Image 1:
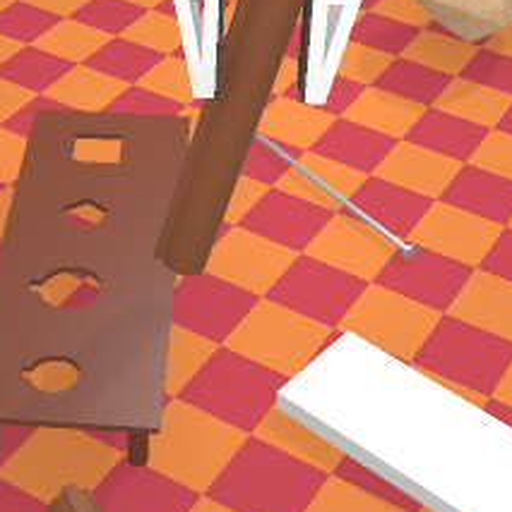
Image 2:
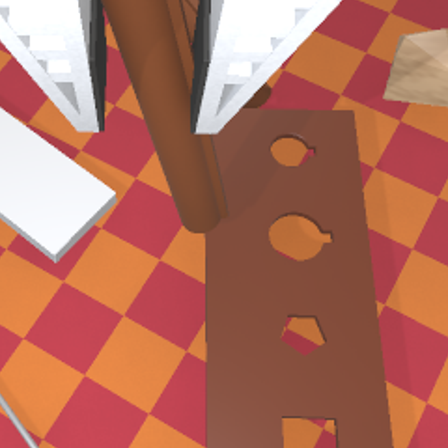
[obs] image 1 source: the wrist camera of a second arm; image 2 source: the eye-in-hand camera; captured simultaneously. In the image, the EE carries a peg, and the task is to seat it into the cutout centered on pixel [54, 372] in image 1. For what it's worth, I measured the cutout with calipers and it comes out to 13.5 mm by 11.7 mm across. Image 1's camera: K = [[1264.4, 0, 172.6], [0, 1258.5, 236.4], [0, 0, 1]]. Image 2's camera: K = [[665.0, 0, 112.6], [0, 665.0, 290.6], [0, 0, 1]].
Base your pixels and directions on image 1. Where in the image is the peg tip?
(183, 260)
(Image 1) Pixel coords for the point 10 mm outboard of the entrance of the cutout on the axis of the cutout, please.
(52, 342)
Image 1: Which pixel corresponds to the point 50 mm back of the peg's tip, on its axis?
(241, 98)
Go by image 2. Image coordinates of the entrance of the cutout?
(290, 149)
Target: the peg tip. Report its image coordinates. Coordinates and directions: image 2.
(201, 215)
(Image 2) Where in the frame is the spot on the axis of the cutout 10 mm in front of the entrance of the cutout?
(298, 129)
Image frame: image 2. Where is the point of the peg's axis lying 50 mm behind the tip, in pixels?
(166, 100)
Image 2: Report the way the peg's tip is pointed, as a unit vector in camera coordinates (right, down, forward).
[0.26, 0.38, 0.89]
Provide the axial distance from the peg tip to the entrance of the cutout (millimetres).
11 mm
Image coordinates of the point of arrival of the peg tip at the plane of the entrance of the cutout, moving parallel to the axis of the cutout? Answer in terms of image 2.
(197, 234)
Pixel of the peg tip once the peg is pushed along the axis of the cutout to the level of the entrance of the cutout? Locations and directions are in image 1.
(182, 292)
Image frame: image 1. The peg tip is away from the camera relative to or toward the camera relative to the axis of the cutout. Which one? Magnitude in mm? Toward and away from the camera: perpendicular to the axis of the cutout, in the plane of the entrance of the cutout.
away, 27 mm
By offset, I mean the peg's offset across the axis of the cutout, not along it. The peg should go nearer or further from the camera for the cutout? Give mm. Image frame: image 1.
Nearer, 27 mm.
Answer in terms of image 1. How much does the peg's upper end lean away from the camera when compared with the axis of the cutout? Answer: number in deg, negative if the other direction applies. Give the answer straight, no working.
-1
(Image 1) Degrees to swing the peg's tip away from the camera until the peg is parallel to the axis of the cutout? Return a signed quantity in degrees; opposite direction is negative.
-1
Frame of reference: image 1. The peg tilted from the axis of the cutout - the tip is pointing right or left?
left
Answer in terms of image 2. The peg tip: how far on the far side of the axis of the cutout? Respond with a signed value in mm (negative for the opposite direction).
-37
